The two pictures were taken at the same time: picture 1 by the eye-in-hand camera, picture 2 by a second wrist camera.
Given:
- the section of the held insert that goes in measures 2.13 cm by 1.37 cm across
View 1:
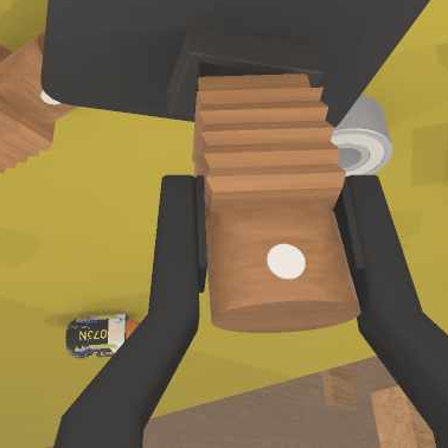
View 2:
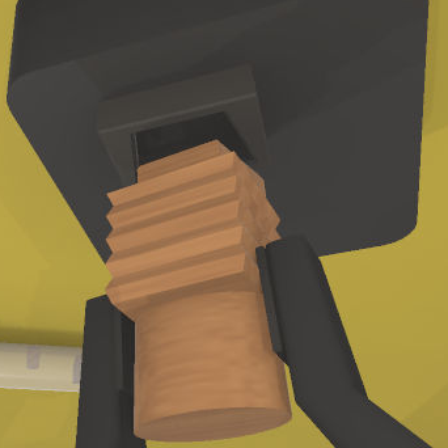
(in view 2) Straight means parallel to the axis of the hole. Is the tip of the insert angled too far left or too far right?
Too far right
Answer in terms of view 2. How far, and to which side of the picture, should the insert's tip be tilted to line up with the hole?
2° to the left
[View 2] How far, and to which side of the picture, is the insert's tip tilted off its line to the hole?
2° to the right
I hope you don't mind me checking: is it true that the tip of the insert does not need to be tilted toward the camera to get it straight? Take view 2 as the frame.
Yes
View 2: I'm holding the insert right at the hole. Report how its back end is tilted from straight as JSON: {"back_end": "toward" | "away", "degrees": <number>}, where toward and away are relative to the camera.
{"back_end": "away", "degrees": 2}
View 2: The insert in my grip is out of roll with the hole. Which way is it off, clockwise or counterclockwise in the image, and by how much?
Counterclockwise, by 12°.
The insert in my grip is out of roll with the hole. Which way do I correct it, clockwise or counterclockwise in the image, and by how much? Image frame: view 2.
Clockwise, by 12°.
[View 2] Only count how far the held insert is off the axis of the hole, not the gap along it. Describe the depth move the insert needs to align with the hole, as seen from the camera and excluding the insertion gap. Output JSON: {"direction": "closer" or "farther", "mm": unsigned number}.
{"direction": "closer", "mm": 3}
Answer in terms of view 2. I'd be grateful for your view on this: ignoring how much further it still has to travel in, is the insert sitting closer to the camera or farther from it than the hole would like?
farther
